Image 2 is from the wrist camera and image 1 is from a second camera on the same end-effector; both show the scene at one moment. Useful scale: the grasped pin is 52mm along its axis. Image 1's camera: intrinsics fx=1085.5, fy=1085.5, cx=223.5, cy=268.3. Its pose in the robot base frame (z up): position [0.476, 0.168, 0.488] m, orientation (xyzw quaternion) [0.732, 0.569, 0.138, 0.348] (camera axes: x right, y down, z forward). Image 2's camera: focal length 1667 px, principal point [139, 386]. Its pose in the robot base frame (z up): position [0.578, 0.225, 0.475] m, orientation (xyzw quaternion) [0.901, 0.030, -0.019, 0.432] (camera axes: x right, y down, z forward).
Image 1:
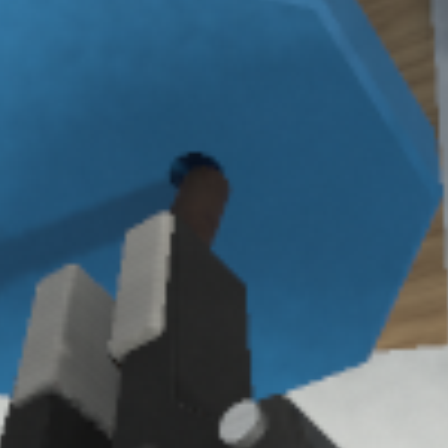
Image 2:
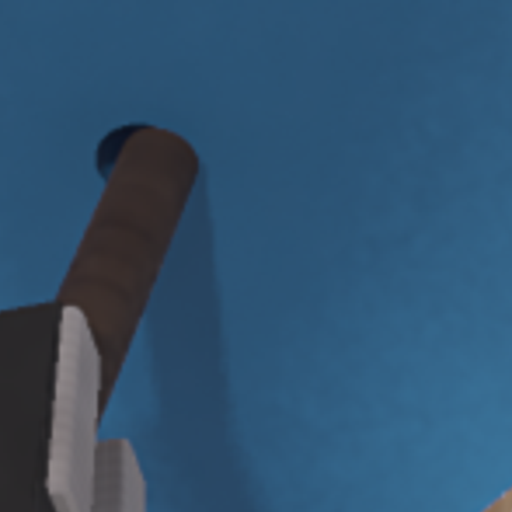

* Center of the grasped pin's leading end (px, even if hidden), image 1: [206, 188]
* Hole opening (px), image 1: [196, 175]
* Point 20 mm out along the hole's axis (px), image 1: [186, 250]
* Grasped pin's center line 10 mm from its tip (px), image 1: [196, 213]
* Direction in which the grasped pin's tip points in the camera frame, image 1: [0.16, -0.49, 0.86]
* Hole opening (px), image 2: [138, 160]
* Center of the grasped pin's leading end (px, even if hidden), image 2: [161, 158]
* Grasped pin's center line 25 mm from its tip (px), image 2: [98, 309]
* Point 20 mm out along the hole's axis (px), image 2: [131, 278]
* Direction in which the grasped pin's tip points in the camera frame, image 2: [0.26, -0.68, 0.69]
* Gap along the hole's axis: 1 mm
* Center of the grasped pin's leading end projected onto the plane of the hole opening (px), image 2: [161, 153]
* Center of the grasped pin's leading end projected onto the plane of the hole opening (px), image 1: [206, 184]
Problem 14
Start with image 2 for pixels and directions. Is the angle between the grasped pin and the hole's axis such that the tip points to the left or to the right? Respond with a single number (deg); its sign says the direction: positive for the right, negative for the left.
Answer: 13
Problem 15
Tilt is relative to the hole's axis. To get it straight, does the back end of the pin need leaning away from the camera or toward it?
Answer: Toward the camera
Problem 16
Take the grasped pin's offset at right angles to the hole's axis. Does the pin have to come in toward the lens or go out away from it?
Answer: out
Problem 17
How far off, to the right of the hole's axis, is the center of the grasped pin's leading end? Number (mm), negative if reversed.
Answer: 2
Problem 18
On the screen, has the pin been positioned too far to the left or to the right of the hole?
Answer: It has been positioned too far to the right.
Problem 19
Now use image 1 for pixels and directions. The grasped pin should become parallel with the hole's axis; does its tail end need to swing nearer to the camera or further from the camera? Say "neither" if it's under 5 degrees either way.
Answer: Further
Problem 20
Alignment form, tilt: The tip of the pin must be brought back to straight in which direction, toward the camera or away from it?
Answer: The tip must be brought back 11° toward the camera.
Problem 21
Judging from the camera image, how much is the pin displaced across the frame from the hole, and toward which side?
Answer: 2 mm toward the right
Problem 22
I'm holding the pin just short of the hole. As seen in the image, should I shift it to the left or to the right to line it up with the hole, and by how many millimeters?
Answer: To the left, 2 mm
